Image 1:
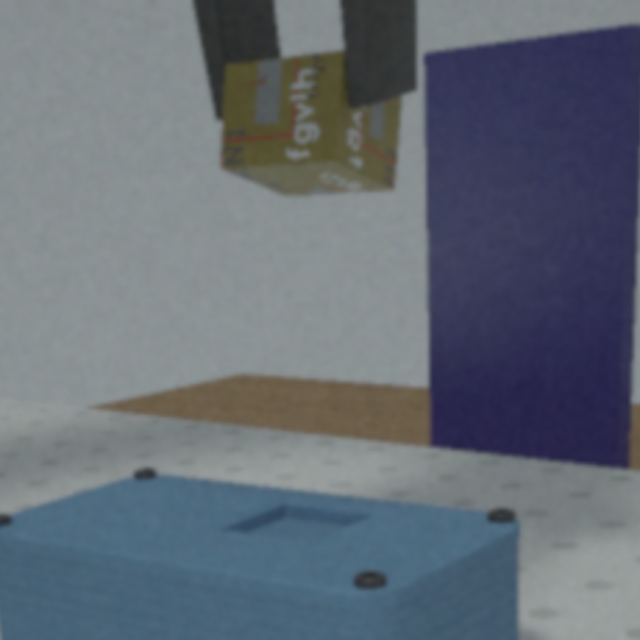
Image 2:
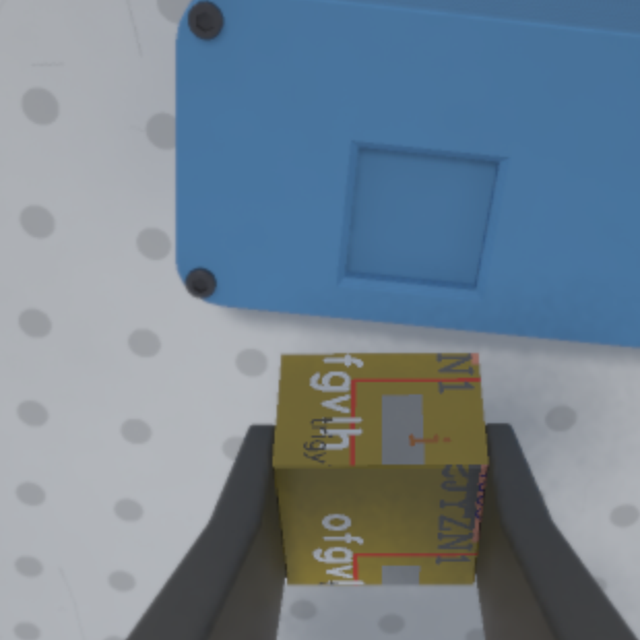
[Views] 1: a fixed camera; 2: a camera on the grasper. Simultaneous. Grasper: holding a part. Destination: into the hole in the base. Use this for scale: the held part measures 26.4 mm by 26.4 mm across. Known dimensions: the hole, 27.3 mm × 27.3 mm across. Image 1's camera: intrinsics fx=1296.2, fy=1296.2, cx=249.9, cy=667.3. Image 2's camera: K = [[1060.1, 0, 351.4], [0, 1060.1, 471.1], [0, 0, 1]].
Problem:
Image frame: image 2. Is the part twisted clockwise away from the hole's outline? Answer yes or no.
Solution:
No

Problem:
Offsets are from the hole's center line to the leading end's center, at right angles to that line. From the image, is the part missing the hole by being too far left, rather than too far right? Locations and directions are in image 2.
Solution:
Yes

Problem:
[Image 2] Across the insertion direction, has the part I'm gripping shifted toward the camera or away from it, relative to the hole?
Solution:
It has shifted toward the camera.

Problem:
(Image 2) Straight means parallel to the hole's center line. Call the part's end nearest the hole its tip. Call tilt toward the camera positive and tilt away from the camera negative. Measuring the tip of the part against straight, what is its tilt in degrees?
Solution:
+15°

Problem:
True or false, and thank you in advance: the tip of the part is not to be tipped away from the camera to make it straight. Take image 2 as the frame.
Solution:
False
